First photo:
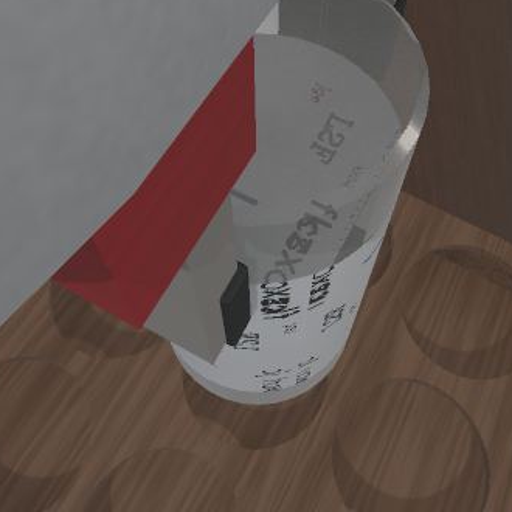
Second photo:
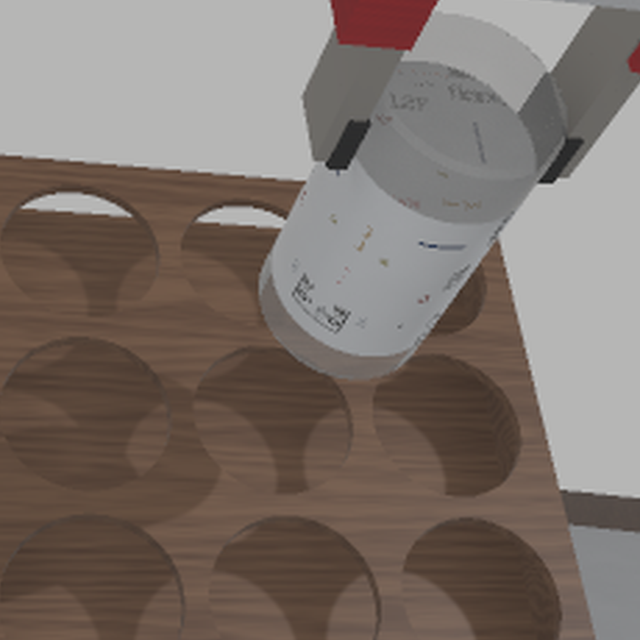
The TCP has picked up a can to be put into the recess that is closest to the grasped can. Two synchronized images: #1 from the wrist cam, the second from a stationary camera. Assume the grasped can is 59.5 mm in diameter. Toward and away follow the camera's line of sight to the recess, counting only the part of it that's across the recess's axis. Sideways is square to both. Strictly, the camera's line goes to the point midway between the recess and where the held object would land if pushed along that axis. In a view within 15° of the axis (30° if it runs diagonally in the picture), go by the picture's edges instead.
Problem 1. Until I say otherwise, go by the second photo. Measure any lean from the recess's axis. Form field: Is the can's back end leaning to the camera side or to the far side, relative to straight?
The back end leans 1.6° to the camera side.
